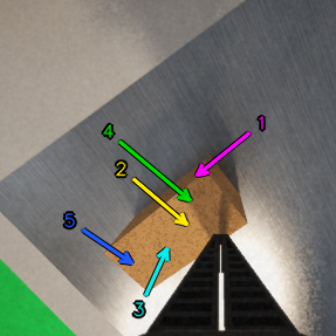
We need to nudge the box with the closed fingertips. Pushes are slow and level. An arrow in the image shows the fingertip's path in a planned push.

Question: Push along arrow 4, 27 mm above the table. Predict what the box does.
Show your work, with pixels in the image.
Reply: The push goes from (120, 142) to (189, 199).
In the image, it goes mostly right.
The center of mass is at (180, 220).
The push's line passes above the center of mass.
Pushing right, above the center of mass, turns it clockwise.
Answer: It slides, and turns clockwise by about 30° (seen from above).
